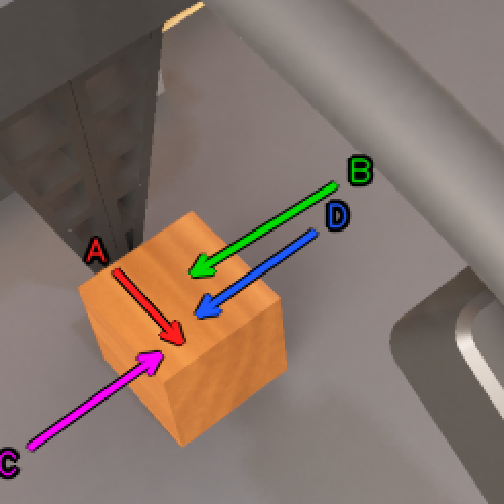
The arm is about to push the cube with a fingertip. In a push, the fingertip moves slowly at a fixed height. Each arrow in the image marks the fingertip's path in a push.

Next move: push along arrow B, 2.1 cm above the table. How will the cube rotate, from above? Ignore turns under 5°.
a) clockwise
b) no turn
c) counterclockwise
c
